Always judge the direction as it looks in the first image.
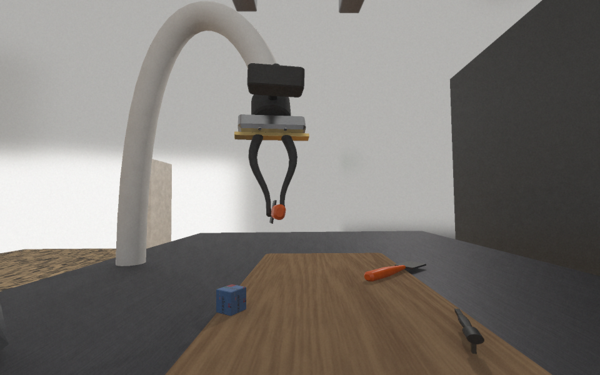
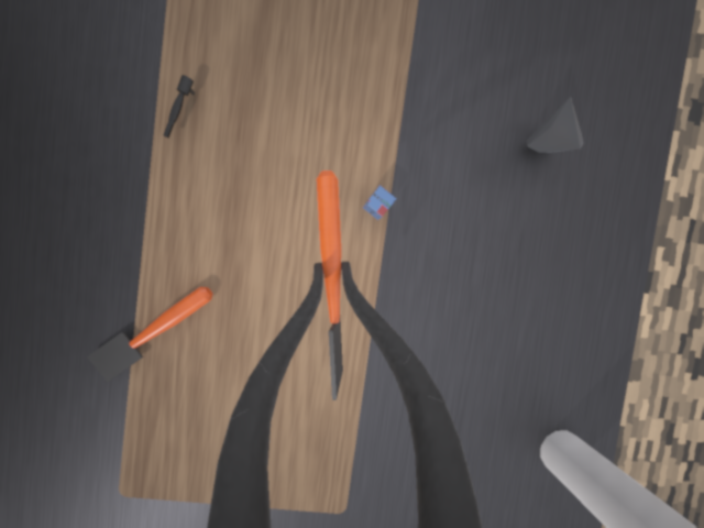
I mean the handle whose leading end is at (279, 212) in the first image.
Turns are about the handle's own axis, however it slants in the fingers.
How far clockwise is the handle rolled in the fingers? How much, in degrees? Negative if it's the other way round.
10
